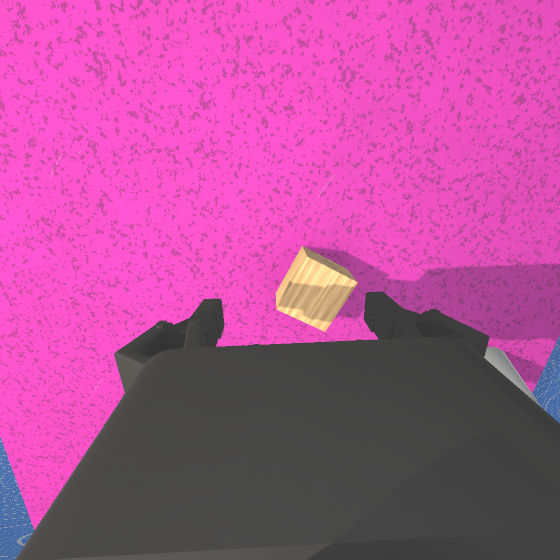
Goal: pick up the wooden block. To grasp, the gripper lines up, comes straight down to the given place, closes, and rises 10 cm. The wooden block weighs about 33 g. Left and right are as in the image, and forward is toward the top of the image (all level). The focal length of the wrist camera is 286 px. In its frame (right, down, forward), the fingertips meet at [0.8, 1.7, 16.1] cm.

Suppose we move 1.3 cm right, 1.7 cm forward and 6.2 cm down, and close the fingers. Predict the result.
It slips out as the fingers close.
